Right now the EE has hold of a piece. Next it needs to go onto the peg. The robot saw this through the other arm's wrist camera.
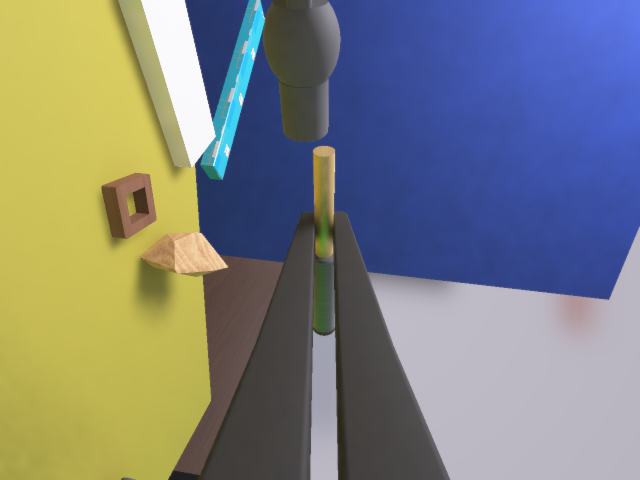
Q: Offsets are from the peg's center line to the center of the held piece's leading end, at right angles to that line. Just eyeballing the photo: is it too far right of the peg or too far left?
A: It's too far left.
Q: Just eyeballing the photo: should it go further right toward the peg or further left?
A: It should go further right.
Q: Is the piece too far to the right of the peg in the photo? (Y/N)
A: N
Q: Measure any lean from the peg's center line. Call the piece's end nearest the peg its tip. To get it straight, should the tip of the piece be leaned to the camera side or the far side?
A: Lean it 5° to the camera side.
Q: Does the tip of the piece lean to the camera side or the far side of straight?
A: It leans to the far side, by 5°.
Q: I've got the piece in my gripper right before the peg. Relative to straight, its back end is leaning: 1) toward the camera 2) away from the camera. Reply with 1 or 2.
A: 1
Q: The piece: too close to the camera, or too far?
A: Too far
